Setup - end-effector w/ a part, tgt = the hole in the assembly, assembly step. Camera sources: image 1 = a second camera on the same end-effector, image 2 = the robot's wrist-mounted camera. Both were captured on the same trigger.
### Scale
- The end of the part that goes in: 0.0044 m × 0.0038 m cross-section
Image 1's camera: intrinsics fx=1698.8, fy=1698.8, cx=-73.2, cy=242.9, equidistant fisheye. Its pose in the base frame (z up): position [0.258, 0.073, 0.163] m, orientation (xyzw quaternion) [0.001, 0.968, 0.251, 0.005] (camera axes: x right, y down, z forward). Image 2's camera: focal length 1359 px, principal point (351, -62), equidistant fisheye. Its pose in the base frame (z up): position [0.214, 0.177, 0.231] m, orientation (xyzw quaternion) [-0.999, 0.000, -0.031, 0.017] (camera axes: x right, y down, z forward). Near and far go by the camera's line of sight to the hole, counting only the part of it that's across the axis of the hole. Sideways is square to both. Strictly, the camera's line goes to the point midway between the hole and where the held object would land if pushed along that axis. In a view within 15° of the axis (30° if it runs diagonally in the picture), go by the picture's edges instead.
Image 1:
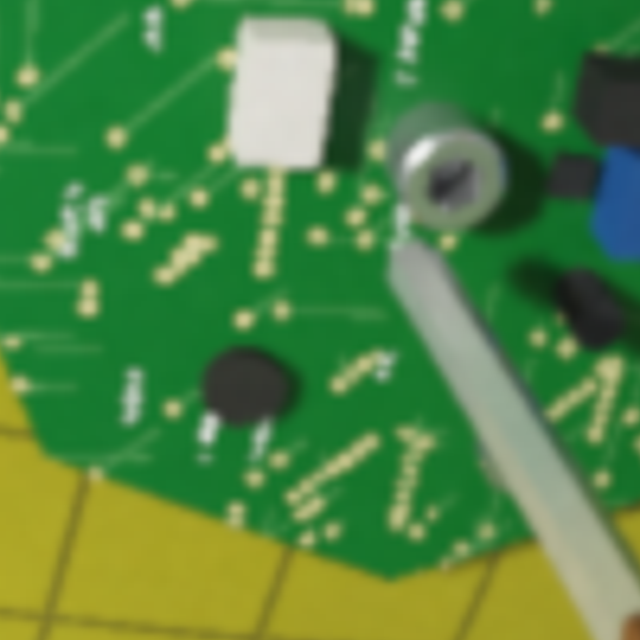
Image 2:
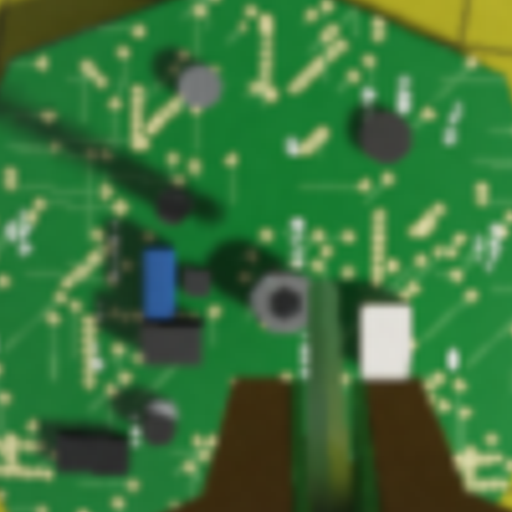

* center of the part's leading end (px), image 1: (412, 263)
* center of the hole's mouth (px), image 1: (454, 184)
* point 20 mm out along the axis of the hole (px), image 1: (526, 314)
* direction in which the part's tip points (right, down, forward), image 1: [-0.02, -0.42, 0.91]
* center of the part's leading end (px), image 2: (321, 292)
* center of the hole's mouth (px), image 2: (284, 303)
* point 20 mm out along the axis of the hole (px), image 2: (287, 340)
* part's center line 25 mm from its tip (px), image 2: (324, 355)
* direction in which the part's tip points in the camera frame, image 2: [-0.03, -0.04, 1.00]
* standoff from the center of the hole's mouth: 7 mm
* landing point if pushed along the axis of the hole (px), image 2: (319, 280)
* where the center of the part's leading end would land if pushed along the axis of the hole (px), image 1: (391, 220)
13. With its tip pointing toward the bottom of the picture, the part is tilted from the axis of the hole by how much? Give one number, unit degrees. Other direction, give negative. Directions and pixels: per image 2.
-4
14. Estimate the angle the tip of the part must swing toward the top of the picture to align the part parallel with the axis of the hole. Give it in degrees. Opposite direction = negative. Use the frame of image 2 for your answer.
-4
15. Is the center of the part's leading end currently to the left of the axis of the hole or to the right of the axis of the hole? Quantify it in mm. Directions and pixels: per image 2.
5 mm right
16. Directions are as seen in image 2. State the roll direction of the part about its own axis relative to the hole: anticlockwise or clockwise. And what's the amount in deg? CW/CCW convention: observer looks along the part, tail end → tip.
Can't tell exactly from this view: probably between 20° clockwise and 11° anticlockwise. A closer look or another angle would help.
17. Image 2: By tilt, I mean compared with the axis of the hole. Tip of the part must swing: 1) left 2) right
1
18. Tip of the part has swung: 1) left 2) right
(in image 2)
2
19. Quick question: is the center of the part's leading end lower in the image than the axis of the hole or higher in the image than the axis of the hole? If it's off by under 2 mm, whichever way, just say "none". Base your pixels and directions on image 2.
higher
